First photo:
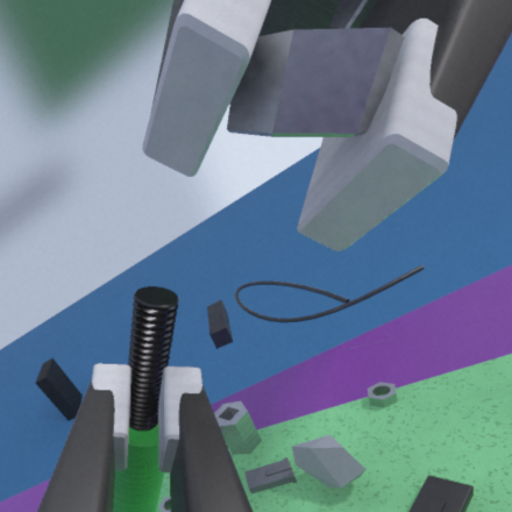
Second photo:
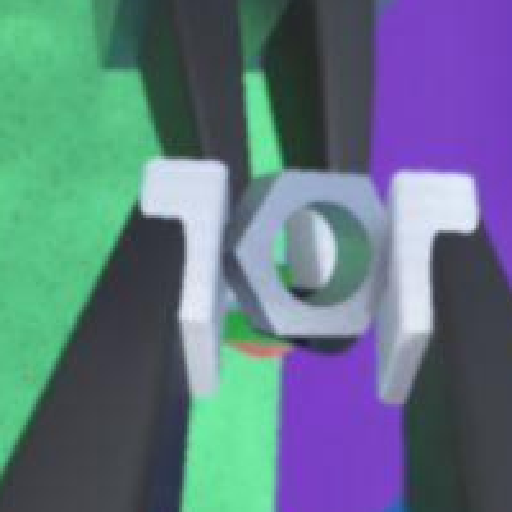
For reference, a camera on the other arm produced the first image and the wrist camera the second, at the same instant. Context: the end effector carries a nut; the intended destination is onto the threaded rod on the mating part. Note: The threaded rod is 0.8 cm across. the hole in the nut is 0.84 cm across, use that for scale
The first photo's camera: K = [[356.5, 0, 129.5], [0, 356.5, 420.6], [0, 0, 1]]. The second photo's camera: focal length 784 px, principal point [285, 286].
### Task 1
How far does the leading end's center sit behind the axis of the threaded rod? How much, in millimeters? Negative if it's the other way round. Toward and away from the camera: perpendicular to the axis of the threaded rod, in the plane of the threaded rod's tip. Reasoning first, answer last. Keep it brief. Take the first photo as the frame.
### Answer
The first photo: leading end at [297, 132], threaded rod at [156, 295]
The second photo: leading end at [291, 252], threaded rod at [332, 324]
Let g be the gap along the axis, d the offset away from the first photo's camera, and s the offset to the right in the first photo
s ≈ 13.5 mm
In the first photo it looks 17.6 mm out along the axis: 0.91 g + 0.41 d - 0.05 s = 17.6
In the second photo it looks -5.3 mm across the axis (down is positive): 0.99 d + 0.1 s = -5.3
Solving: g = 23.1 mm, d = -6.7 mm
Answer: -6.7

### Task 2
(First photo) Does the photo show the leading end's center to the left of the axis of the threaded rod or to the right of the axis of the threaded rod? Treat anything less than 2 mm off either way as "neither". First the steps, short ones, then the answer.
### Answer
Leading end at [297, 132], threaded rod at [156, 295]
Gap along the axis ≈ 23.0 mm
Pushed straight on, it lands at [237, 328]
Its miss has a component of 85.4 px to the right
Scale that way ≈ 6.33 px/mm
Offset = 85.4 / 6.33 = 13.5 mm
Answer: Right

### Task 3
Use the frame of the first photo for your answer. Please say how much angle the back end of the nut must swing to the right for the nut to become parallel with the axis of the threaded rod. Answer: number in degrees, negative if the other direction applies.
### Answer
+4

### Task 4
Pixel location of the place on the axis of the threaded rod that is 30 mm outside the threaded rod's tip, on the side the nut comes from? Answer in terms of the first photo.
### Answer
[189, 32]

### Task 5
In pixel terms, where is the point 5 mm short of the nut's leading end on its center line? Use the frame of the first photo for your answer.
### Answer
[313, 66]

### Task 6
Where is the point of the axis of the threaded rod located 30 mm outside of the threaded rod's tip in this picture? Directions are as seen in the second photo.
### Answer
[460, 351]

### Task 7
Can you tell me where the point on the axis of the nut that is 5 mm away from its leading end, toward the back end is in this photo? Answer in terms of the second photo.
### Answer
[314, 253]

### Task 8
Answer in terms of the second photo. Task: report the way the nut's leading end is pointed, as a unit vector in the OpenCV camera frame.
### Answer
[-0.37, -0.06, 0.93]

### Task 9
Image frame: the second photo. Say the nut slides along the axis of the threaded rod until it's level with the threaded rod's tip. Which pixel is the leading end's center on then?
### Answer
[230, 254]

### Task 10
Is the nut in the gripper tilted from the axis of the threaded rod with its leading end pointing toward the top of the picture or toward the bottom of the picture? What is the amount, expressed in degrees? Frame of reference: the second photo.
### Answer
1 deg up

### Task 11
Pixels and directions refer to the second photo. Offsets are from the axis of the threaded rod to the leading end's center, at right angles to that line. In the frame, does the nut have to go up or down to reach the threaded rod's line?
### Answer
It has to go down in the frame.

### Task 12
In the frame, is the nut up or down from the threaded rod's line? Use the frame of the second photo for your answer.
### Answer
It's up from the line in the frame.

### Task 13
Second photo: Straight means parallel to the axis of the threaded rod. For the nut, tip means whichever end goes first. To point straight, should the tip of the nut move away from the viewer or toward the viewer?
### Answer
away

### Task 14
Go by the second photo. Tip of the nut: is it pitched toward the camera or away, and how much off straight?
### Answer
Toward, 4°
